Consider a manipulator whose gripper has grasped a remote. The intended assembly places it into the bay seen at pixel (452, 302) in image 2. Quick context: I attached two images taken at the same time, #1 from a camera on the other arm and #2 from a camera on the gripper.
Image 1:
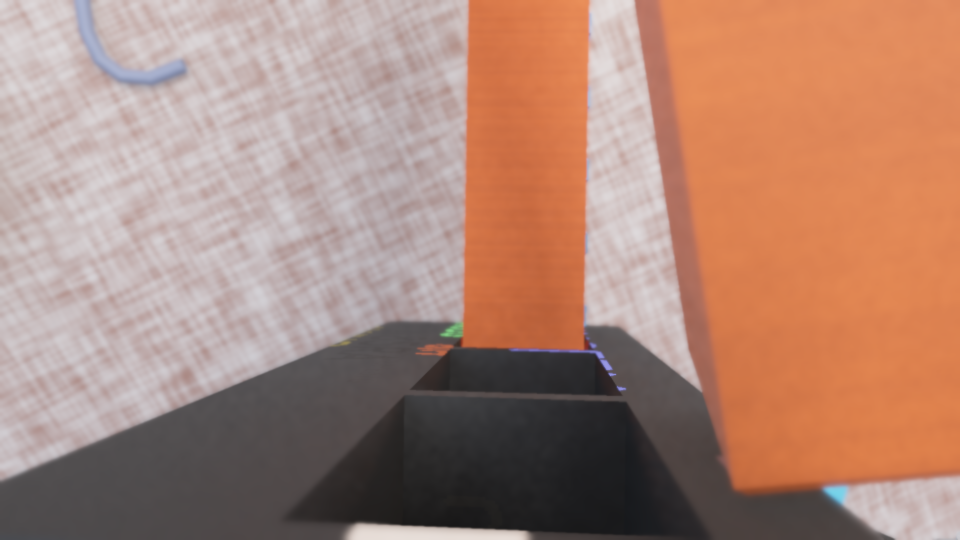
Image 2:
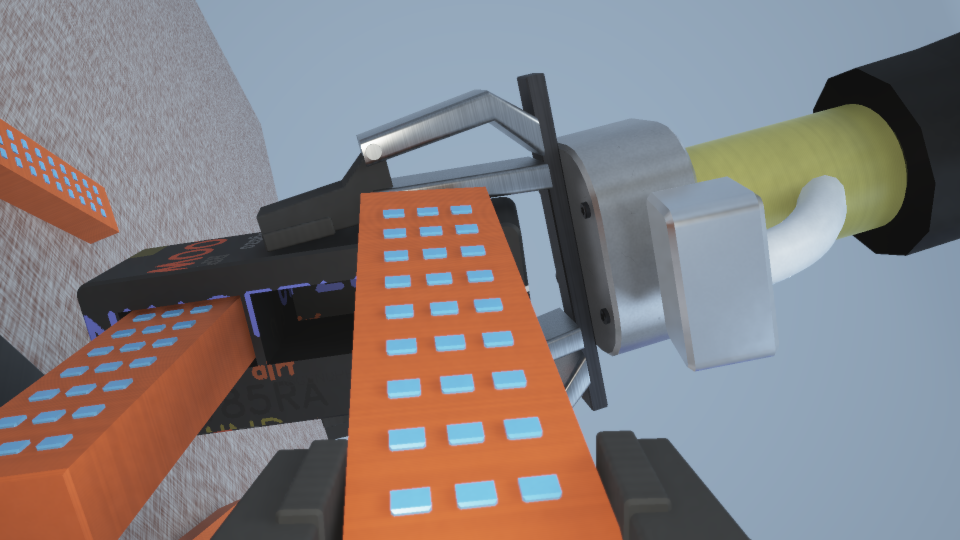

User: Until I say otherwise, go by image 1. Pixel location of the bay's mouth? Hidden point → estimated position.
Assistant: [506, 442]
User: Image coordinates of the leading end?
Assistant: [833, 395]
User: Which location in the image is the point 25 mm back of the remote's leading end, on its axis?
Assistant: [789, 67]
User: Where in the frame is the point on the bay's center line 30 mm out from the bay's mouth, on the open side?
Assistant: [513, 41]
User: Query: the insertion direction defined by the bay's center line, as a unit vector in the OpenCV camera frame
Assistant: [-0.02, 1.00, 0.01]
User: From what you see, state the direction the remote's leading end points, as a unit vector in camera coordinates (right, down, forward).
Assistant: [0.18, 0.98, 0.11]
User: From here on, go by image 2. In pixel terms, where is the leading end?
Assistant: [425, 222]
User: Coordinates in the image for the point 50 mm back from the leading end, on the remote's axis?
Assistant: [439, 314]
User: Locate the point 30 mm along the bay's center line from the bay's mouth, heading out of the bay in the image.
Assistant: [446, 343]
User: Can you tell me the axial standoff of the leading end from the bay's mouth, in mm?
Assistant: 3.7 mm
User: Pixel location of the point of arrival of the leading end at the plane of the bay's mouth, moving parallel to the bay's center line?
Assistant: [426, 219]
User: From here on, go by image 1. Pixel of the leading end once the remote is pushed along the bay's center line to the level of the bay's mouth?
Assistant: [832, 443]
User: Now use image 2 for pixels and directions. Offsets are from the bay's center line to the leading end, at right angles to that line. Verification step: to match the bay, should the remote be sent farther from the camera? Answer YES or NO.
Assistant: YES
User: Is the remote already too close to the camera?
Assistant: Yes
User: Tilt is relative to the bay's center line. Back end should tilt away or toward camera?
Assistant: toward
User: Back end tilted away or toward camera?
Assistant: away
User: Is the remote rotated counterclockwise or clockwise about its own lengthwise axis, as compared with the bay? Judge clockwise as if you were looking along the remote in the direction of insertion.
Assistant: clockwise
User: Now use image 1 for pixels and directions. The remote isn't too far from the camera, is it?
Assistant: Yes, it is.
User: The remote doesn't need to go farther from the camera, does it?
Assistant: No, it doesn't.
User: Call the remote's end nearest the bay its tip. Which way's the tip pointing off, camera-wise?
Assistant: Away from the camera.
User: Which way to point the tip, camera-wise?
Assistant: Toward the camera.
